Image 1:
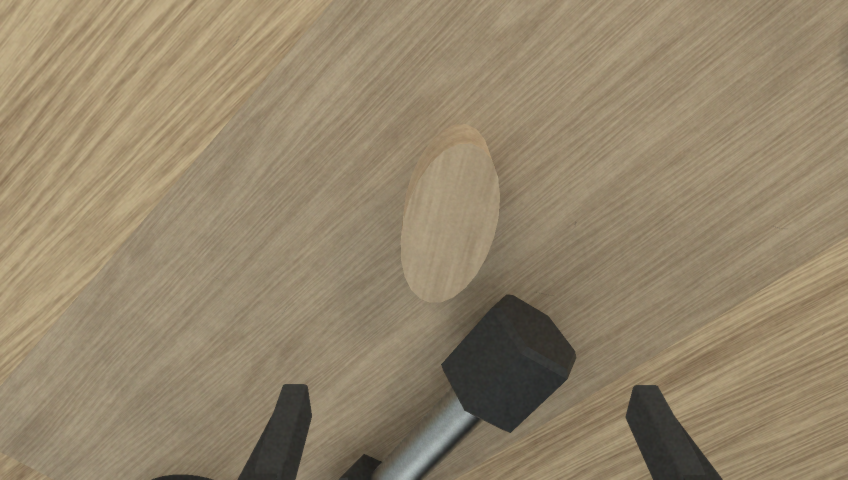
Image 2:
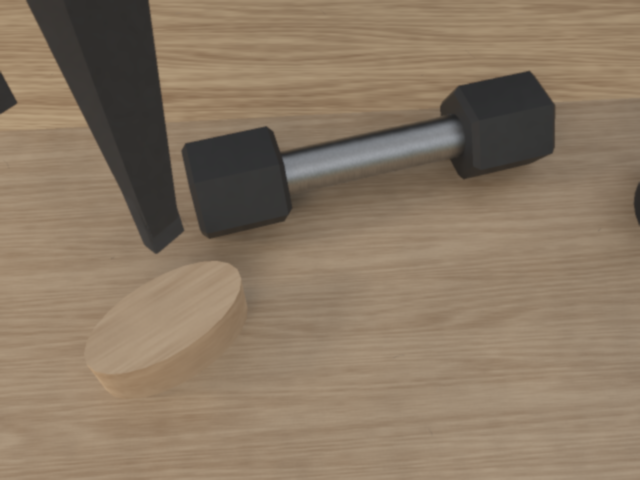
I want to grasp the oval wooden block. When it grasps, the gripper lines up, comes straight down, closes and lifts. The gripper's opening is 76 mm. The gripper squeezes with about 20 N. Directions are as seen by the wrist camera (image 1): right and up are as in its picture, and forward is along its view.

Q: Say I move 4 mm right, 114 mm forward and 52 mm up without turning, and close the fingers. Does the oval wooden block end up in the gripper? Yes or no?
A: Yes

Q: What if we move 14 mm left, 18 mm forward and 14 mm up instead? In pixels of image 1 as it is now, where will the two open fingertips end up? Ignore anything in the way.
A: [273, 329] and [550, 330]

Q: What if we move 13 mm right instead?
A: [363, 400] and [682, 401]

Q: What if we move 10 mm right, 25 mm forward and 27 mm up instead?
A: [364, 280] and [627, 281]
